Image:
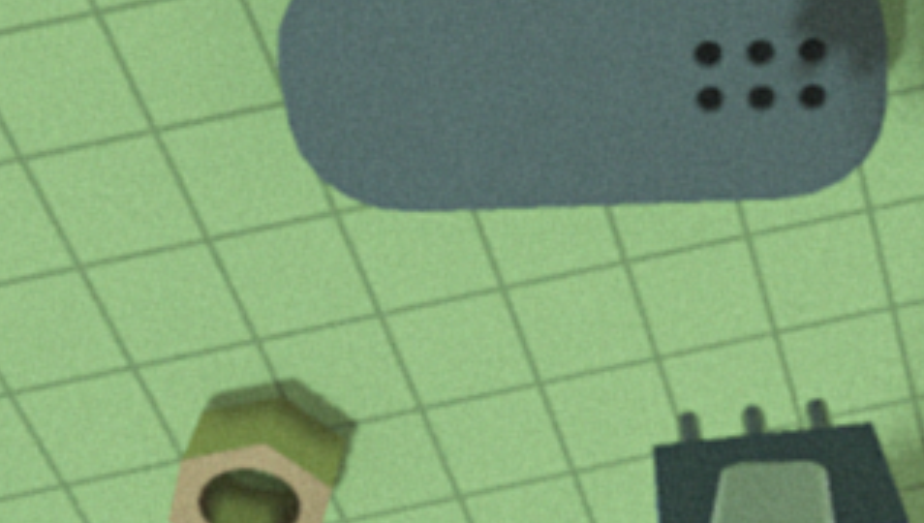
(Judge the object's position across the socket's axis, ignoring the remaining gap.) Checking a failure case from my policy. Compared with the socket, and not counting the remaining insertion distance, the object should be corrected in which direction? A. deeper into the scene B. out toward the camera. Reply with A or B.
B

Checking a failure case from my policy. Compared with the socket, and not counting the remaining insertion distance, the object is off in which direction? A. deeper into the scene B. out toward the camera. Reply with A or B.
A

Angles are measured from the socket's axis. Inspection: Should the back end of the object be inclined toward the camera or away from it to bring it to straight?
The back end should be inclined 12° away from the camera.

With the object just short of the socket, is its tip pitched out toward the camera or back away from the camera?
Back away from the camera

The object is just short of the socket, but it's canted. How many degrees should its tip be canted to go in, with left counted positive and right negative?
-5°

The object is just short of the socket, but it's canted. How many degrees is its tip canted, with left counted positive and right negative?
+5°

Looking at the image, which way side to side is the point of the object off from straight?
Left

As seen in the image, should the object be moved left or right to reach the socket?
Right
